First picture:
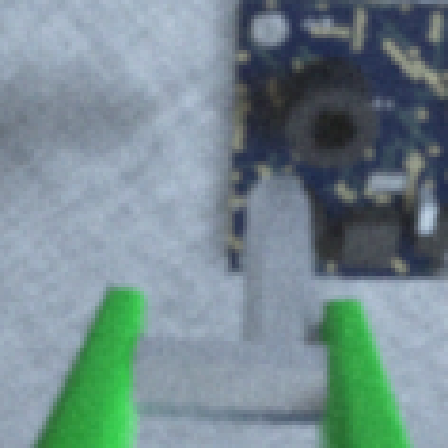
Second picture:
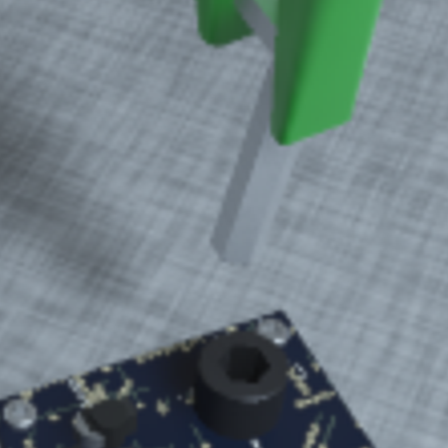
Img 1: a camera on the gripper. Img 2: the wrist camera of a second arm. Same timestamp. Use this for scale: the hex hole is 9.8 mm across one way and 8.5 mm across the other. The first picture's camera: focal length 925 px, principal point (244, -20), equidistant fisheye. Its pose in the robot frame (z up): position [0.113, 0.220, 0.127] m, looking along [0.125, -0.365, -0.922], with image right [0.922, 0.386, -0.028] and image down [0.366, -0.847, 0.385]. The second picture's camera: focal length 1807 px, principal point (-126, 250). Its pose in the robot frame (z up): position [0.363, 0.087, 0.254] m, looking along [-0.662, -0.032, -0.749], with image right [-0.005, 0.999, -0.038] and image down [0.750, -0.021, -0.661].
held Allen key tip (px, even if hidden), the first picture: (277, 198)
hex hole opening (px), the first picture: (332, 130)
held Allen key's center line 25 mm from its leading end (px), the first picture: (279, 283)
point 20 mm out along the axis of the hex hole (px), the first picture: (338, 197)
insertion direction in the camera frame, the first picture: [0.03, -0.39, 0.92]
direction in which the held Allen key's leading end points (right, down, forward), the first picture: [0.02, -0.24, 0.97]
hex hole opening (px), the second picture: (244, 363)
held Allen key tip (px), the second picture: (234, 249)
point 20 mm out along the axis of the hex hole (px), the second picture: (257, 294)
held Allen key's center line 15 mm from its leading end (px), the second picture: (255, 189)
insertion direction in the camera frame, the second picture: [0.04, 0.66, 0.75]
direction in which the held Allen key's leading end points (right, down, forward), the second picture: [-0.10, 0.70, 0.71]
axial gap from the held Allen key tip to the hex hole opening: 21.5 mm
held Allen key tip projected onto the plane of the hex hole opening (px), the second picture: (222, 325)
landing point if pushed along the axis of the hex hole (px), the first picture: (277, 126)
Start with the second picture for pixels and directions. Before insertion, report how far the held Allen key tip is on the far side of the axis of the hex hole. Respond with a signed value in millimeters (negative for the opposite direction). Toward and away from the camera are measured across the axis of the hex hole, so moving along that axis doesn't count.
8.2
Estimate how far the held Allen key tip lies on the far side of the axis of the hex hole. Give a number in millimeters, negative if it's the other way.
8.2
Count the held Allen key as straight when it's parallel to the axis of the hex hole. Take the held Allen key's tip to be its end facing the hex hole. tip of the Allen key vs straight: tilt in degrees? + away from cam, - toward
-5°
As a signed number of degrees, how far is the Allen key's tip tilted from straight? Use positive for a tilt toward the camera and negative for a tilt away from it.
+5°
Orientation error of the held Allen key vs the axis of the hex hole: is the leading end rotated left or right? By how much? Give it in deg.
left, 7°
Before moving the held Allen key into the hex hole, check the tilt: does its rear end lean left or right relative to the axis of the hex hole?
right
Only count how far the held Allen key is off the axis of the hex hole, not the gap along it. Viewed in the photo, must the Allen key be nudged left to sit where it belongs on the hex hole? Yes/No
No
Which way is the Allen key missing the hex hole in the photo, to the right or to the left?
It's missing it to the left.
